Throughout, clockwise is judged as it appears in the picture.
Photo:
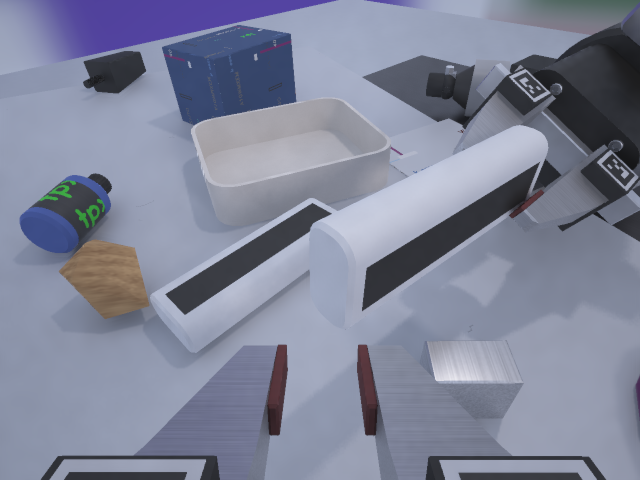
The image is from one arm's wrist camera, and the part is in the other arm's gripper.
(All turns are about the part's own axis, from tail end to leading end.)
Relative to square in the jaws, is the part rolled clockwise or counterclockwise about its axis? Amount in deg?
Counterclockwise, 27.9°

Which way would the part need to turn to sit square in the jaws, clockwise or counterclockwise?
Clockwise
